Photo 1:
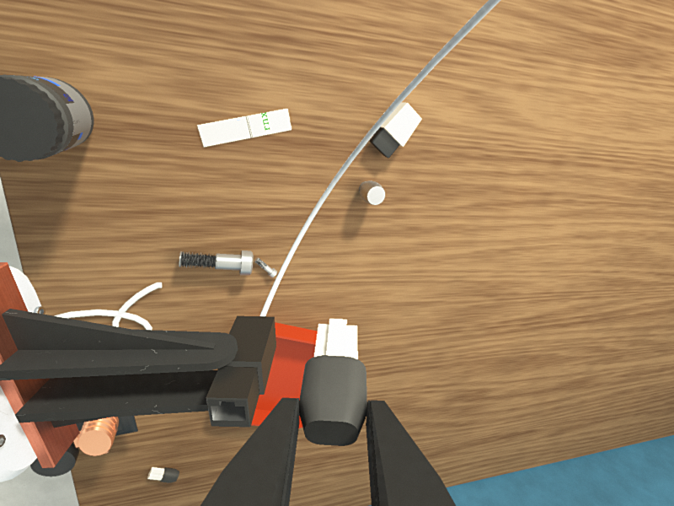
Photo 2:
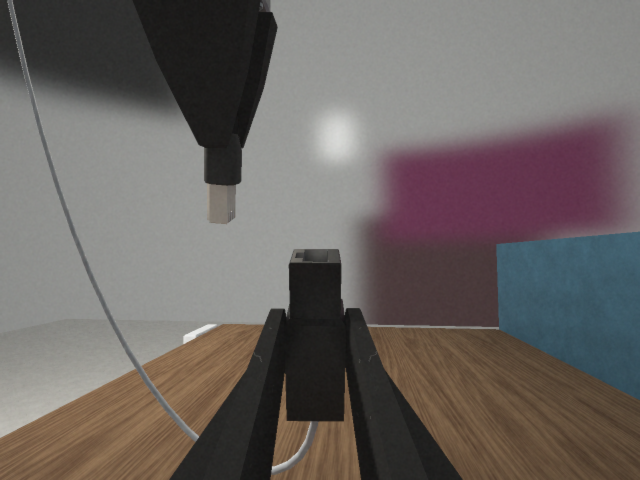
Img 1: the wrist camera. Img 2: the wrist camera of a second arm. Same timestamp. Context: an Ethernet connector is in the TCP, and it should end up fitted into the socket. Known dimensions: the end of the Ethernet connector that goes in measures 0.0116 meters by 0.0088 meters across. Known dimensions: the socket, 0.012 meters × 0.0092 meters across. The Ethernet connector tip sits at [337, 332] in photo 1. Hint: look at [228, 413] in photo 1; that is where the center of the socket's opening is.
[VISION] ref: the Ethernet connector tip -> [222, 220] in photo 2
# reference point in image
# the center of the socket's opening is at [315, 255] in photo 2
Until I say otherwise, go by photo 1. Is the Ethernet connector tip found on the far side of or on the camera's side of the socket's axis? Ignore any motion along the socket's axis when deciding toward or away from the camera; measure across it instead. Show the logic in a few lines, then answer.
Photo 1: tip at [337, 332], socket at [228, 413]
Photo 2: tip at [222, 220], socket at [315, 255]
Let g be the gap along the axis, d the offset away from photo 1's camera, and s the offset to the right in photo 1
s ≈ 29.3 mm
In photo 1 it looks -29.1 mm out along the axis: 0.77 g + 0.64 d - 0.08 s = -29.1
In photo 2 it looks -37.1 mm across the axis (right is positive): 0.97 d + 0.24 s = -37.1
Solving: g = 3.1 mm, d = -45.5 mm
Final answer: camera's side

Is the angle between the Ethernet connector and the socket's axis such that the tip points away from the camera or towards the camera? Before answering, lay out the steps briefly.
If it were straight, the Ethernet connector would be seen about 37° from end-on
It's seen about 42° from end-on
Its rear end leans 42 - 37 = 5° away from the camera, so its tip points towards the camera
Final answer: towards
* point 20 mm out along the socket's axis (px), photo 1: [210, 466]
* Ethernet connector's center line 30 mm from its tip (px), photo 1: [332, 420]
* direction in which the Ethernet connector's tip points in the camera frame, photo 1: [0.05, -0.49, 0.87]
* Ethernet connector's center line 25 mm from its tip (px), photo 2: [223, 156]
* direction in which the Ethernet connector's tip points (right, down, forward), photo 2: [-0.09, 0.96, 0.27]
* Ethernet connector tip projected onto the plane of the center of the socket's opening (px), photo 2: [223, 227]
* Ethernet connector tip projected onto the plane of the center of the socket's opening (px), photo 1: [337, 326]
